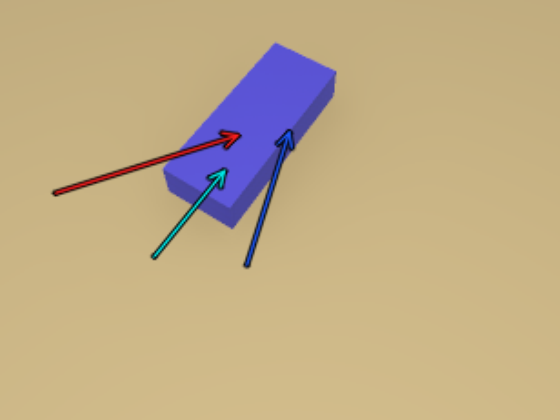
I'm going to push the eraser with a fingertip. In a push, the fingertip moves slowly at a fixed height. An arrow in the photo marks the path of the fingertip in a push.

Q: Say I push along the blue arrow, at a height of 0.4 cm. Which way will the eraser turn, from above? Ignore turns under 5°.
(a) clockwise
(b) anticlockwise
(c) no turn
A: c
